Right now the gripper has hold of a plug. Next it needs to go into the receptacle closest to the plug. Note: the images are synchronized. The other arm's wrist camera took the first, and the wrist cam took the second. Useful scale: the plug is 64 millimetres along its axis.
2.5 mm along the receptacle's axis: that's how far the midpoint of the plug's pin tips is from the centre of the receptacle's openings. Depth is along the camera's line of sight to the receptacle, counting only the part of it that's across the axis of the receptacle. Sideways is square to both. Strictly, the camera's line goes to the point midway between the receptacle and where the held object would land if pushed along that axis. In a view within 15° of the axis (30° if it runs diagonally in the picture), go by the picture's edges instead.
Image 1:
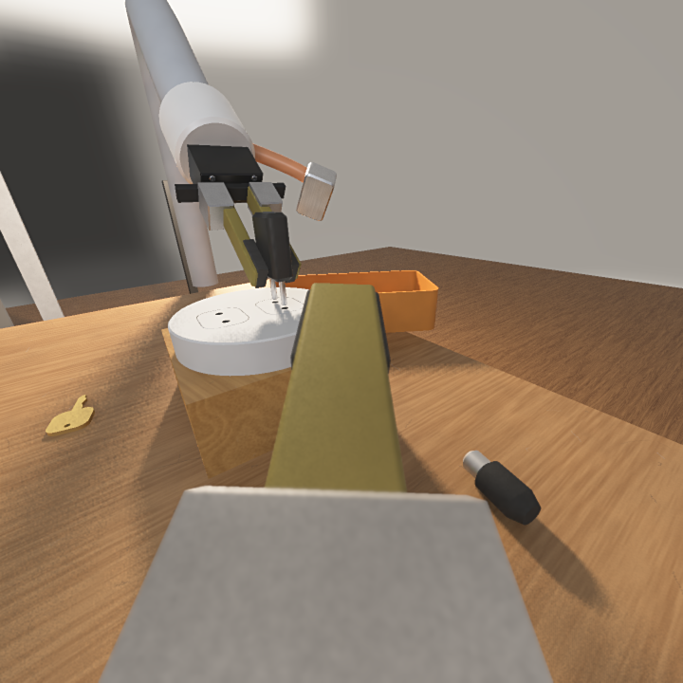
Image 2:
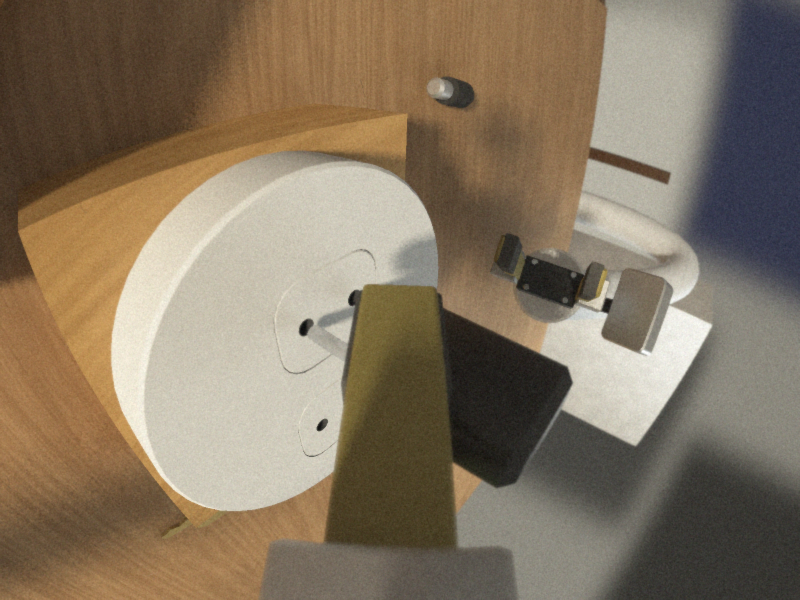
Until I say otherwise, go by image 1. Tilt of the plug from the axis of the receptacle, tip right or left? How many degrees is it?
0 degrees
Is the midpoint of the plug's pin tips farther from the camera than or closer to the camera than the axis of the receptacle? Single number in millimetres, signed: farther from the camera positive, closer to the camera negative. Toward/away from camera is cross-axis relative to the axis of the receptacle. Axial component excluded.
0.0
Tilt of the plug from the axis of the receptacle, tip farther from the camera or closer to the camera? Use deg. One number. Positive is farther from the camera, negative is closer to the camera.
0
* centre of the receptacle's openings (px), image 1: [279, 305]
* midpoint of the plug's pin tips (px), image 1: [279, 301]
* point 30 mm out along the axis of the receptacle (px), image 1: [275, 265]
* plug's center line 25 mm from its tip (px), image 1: [275, 269]
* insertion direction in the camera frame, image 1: [0.03, 0.90, 0.43]
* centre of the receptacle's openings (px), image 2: [331, 312]
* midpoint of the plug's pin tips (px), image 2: [337, 315]
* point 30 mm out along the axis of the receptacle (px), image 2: [415, 359]
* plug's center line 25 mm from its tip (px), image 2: [407, 355]
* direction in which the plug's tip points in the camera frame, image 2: [-0.78, -0.38, 0.50]
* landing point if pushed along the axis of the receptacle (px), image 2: [331, 311]
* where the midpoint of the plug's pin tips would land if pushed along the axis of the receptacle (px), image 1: [279, 305]
